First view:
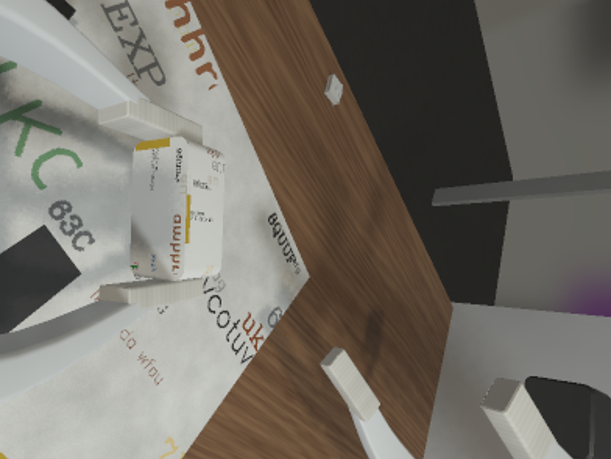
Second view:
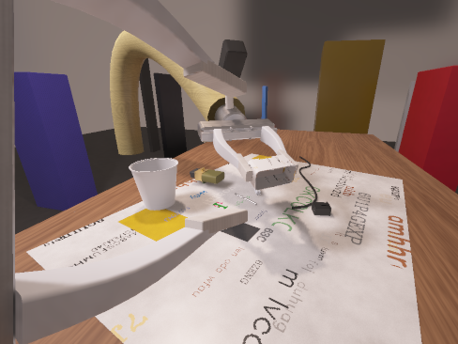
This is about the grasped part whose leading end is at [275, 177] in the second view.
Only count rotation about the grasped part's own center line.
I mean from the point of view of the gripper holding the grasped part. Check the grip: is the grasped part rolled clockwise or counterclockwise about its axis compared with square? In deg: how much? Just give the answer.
2.9° clockwise
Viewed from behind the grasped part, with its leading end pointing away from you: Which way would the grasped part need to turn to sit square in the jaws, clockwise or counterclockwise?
Counterclockwise
